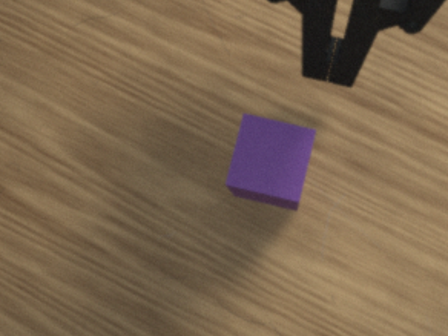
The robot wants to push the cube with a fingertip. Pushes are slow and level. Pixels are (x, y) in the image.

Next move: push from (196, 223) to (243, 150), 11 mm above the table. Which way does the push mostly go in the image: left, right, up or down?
up

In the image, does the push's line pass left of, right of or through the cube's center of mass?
Left of it

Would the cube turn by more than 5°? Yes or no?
Yes
